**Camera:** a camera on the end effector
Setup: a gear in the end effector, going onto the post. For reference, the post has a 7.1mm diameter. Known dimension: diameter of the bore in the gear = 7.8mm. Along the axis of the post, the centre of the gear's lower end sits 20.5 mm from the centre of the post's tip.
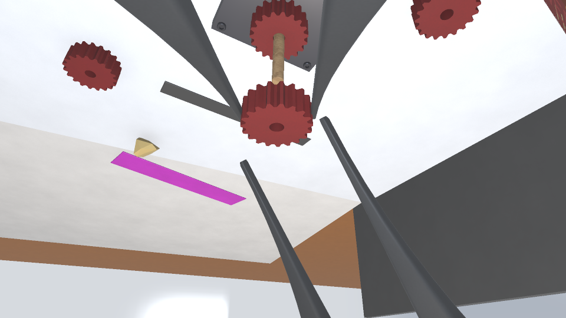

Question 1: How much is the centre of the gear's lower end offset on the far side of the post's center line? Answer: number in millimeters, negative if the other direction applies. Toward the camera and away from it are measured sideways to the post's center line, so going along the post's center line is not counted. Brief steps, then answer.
Leading end at (277,105), post at (277,81)
Gap along the axis ≈ 20.5 mm
Pushed straight on, it lands at (277,77)
Its miss has a component of 4.0 px to the near side
Scale that way ≈ 1.24 px/mm
Offset = 4.0 / 1.24 = 3.2 mm
So: -3.2

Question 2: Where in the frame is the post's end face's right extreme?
(282,82)

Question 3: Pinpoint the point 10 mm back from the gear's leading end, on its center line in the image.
(276,120)

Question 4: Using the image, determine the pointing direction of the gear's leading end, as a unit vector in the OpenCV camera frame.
[0.00, -0.86, 0.51]

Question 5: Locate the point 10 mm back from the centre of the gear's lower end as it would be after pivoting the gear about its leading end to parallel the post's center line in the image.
(276,120)
